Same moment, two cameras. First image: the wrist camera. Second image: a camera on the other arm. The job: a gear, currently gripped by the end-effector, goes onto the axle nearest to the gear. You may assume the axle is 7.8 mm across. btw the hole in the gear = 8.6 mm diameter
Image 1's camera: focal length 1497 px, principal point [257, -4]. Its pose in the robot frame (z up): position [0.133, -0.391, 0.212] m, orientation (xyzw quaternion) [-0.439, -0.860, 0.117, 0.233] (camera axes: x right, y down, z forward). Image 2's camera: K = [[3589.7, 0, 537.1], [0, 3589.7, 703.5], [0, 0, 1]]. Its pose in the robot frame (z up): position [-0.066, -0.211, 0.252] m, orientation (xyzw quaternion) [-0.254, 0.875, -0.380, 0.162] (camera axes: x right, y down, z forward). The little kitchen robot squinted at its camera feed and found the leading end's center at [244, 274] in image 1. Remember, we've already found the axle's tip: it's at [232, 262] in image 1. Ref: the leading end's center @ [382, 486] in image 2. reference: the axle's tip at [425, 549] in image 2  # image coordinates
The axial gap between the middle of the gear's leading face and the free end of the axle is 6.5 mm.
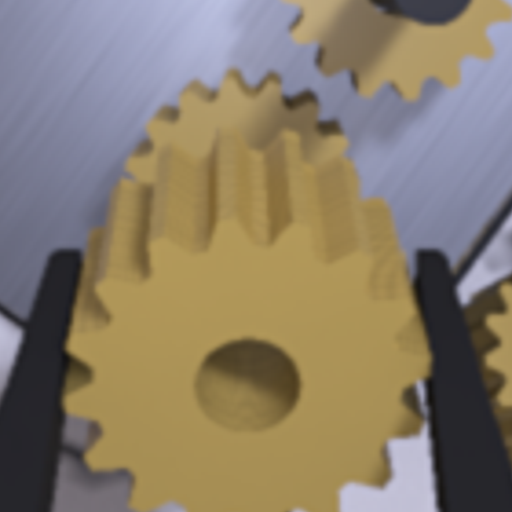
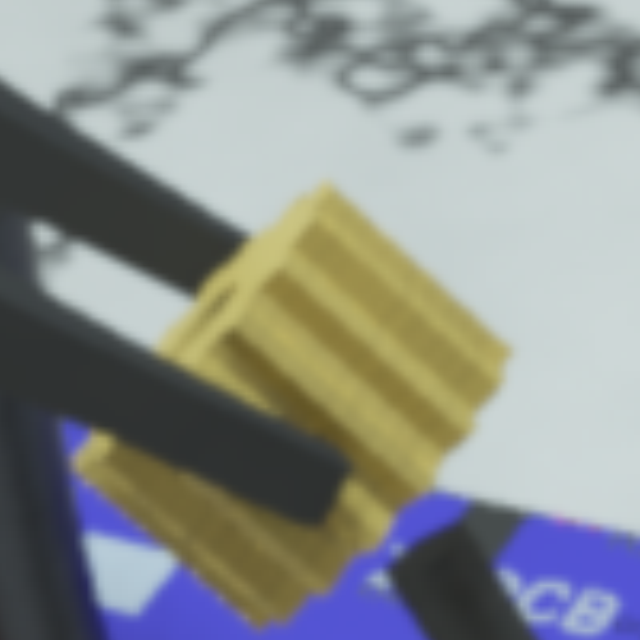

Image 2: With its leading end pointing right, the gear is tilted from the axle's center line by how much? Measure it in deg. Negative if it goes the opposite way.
16
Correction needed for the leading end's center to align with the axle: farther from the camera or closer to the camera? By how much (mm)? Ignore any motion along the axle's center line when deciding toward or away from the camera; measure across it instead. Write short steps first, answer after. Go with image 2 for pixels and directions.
Leading end at [382, 486], axle at [425, 549]
Gap along the axis ≈ 6.5 mm
Pushed straight on, it lands at [425, 554]
Its miss has a component of 4.4 px closer to the camera
Scale that way ≈ 3.34 px/mm
Offset = 4.4 / 3.34 = 1.3 mm
Answer: 1.3 mm farther
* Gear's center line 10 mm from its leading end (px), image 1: [246, 329]
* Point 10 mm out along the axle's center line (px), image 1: [229, 284]
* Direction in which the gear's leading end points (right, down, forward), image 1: [-0.02, -0.29, 0.96]
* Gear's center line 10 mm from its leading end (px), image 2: [287, 402]
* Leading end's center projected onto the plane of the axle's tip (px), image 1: [246, 261]
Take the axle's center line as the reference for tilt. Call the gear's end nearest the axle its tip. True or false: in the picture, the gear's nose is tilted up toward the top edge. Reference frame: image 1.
True
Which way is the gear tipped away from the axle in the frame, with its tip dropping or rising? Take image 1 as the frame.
rising
